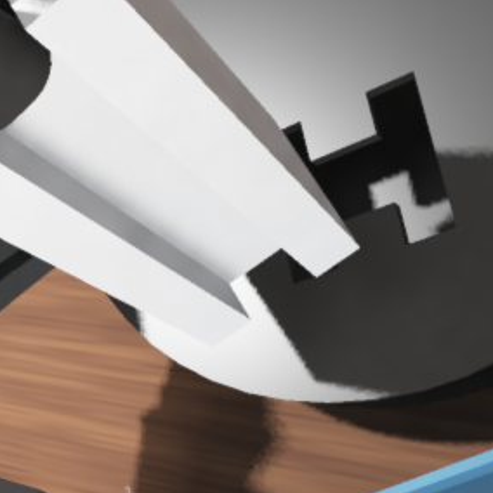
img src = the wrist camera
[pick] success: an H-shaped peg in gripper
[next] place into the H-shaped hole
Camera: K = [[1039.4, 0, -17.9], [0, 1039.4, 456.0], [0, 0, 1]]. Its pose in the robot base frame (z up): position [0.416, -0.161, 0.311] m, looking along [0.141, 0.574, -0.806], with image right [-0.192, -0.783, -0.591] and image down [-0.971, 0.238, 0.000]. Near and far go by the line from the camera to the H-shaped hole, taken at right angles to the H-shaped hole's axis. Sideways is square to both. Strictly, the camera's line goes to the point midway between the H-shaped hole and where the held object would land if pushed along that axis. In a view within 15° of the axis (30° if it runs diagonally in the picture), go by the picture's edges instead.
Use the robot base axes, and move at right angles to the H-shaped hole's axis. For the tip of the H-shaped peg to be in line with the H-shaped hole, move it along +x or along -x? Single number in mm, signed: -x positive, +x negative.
-11

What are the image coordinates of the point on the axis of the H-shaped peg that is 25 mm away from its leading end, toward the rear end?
(203, 202)

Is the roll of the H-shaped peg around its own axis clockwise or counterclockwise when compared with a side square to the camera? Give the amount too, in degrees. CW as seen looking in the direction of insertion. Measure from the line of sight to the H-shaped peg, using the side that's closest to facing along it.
17 deg clockwise

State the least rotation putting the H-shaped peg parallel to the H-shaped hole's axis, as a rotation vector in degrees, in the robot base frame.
[-3, -6, 0]

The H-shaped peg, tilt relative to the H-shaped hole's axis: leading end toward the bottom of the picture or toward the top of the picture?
Down

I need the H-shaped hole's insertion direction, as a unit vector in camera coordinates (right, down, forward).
[0.59, 0.00, 0.81]

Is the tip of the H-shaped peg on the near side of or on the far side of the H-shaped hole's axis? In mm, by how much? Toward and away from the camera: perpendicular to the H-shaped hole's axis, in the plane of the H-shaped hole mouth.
6 mm to the far side

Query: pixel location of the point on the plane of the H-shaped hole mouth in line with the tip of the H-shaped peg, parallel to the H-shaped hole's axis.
(283, 251)

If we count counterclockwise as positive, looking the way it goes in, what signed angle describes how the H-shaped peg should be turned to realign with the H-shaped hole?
-18°

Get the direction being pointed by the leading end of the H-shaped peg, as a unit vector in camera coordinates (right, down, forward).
[0.56, 0.11, 0.82]

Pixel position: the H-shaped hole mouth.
(351, 181)

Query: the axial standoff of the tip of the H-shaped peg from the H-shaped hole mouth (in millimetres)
27

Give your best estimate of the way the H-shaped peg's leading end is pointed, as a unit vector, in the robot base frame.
[-0.10, 0.06, -0.99]
